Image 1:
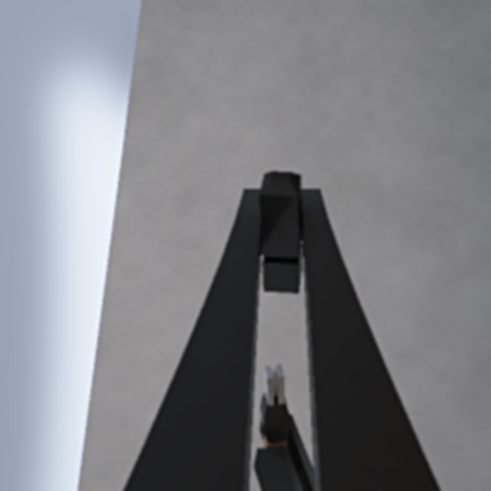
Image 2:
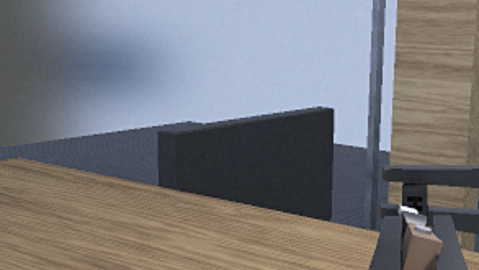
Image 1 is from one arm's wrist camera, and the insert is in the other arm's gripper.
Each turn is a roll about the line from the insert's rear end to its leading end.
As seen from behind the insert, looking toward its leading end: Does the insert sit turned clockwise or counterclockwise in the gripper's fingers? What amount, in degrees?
clockwise, 16°
